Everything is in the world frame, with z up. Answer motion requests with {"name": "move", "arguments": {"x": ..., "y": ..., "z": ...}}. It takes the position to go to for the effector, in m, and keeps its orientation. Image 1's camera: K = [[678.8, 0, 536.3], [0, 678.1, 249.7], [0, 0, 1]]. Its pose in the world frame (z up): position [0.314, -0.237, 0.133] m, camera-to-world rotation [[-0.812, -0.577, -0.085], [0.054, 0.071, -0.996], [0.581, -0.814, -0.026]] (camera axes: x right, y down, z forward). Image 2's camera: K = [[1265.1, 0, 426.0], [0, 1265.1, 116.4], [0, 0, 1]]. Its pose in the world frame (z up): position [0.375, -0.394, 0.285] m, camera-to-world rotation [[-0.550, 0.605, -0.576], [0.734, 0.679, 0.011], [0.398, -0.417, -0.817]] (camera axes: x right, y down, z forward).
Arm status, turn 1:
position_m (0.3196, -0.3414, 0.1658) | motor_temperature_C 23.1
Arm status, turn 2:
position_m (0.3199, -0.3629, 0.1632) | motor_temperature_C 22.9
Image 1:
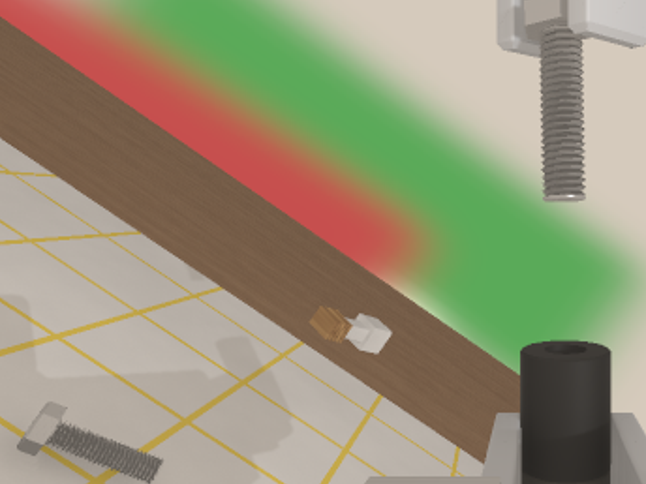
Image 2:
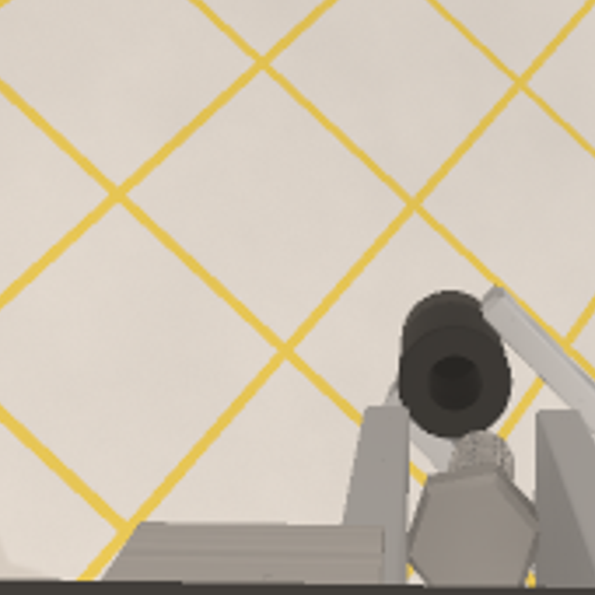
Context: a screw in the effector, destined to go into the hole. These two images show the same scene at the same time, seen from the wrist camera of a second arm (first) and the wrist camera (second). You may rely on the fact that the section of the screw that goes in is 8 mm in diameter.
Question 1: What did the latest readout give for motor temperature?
22.9 C

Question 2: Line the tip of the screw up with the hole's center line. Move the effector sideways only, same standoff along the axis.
{"name": "move", "arguments": {"x": 0.3193, "y": -0.3674, "z": 0.1636}}

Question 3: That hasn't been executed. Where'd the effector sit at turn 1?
(0.3196, -0.3414, 0.1658)
